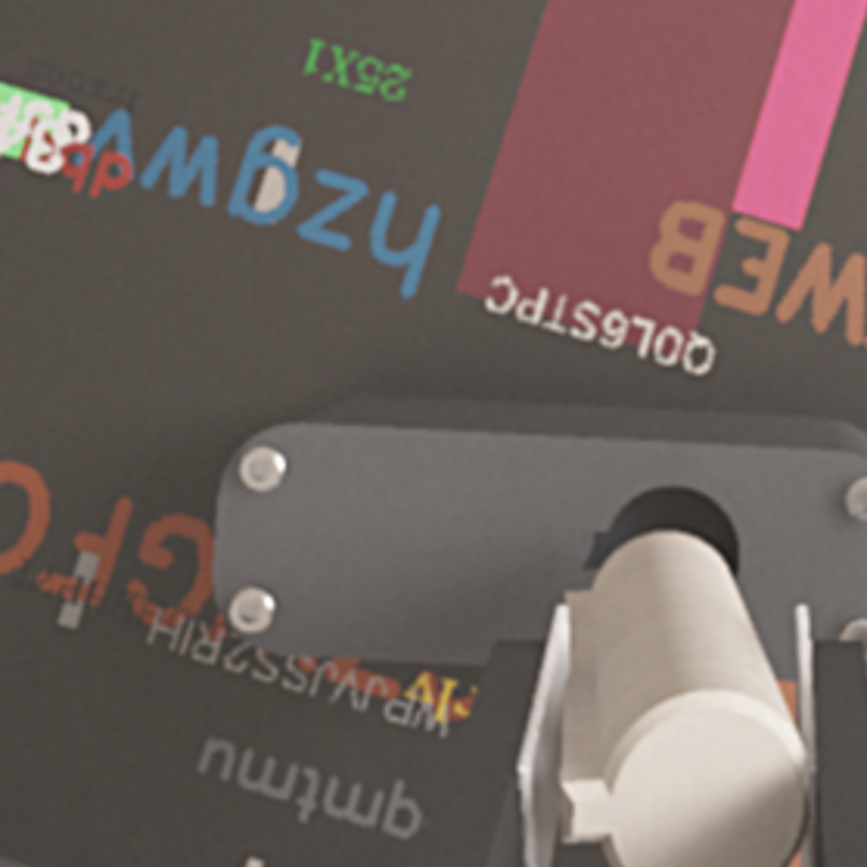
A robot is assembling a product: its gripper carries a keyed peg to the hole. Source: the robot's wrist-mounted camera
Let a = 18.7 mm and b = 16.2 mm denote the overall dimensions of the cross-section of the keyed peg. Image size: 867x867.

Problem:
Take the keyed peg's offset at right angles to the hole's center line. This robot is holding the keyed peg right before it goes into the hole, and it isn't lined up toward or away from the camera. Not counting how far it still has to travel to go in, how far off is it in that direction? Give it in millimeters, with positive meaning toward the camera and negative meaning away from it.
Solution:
-2 mm
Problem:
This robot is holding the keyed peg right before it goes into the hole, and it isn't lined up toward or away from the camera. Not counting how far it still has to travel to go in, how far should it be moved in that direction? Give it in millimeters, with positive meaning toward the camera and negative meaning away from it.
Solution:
+2 mm
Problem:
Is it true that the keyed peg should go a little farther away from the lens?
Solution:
No
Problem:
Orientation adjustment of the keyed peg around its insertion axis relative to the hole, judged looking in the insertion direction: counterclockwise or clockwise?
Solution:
clockwise
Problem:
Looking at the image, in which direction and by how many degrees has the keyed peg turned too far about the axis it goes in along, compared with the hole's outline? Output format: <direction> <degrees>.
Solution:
counterclockwise 2.9
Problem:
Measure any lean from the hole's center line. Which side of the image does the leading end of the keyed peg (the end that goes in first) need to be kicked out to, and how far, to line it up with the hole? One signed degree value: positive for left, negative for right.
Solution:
-8.5°
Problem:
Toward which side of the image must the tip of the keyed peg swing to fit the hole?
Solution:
Right
